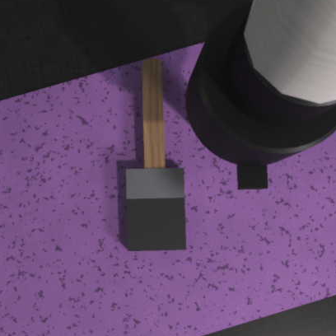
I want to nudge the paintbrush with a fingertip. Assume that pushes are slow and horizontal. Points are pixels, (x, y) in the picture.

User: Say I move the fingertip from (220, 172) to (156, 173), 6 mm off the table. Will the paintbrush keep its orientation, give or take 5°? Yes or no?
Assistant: Yes
